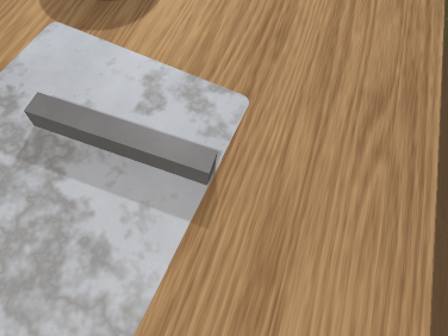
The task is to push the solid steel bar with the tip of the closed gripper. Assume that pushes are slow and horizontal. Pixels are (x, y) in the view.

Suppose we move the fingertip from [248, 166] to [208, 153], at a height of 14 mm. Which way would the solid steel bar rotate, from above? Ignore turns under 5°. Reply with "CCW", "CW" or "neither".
neither
